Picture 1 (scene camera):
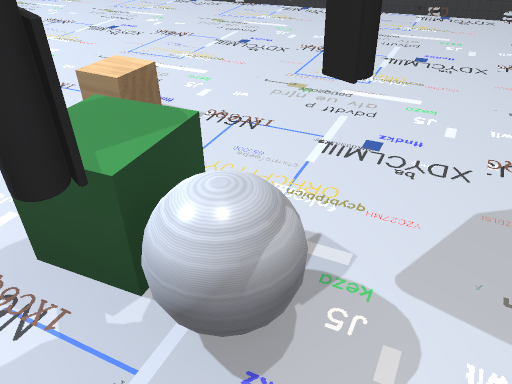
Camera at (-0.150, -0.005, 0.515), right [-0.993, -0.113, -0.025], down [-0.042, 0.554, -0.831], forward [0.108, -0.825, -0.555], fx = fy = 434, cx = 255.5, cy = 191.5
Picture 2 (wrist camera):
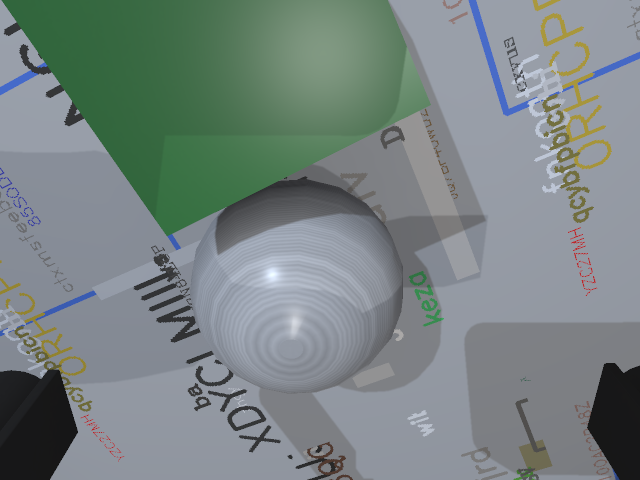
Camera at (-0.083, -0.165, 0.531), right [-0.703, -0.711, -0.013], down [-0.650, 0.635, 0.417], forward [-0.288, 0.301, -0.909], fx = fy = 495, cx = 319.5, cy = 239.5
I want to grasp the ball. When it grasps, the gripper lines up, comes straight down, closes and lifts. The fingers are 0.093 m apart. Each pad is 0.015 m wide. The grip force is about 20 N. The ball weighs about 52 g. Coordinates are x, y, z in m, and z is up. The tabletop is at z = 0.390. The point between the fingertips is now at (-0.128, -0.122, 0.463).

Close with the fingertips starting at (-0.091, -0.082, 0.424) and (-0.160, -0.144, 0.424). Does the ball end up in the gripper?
Yes
